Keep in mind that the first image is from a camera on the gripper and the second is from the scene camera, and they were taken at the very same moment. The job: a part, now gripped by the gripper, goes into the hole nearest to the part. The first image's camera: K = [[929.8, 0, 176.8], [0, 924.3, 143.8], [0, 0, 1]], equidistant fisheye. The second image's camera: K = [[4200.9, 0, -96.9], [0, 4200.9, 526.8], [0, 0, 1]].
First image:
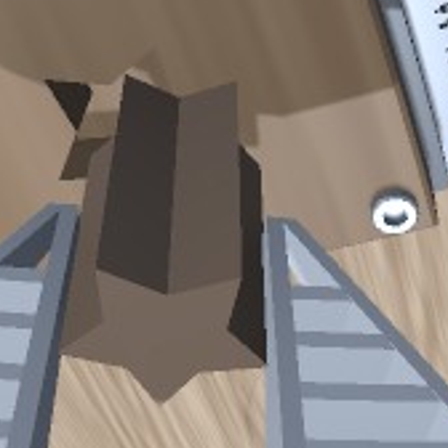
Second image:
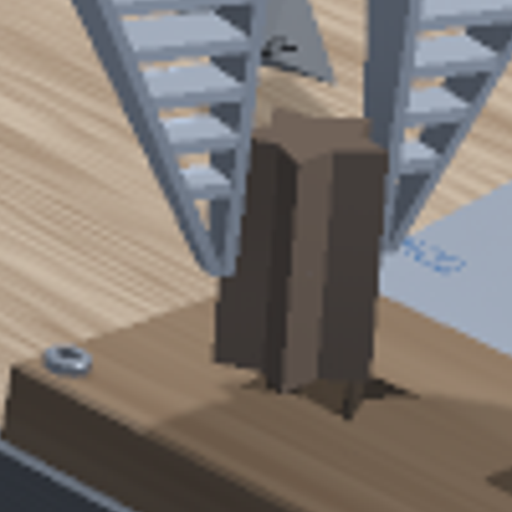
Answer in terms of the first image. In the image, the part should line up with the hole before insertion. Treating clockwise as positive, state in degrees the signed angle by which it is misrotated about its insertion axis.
+25°

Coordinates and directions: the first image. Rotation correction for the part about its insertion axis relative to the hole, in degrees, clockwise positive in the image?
-25

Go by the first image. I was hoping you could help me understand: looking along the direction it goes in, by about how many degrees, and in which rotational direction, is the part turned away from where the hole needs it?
25° clockwise

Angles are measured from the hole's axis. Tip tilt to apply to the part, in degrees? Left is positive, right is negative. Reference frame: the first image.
-6°

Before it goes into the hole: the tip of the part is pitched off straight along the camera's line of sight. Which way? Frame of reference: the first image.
Toward the lens

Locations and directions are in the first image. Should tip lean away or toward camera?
away

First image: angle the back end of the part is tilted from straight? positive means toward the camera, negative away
-3°

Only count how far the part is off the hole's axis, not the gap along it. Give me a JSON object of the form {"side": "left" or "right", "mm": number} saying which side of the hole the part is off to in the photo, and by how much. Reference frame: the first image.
{"side": "right", "mm": 6.0}

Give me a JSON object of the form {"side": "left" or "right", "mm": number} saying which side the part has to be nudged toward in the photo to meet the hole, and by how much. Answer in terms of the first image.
{"side": "left", "mm": 6.0}

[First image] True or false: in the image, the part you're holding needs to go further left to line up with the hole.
True

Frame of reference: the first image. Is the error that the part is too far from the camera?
No
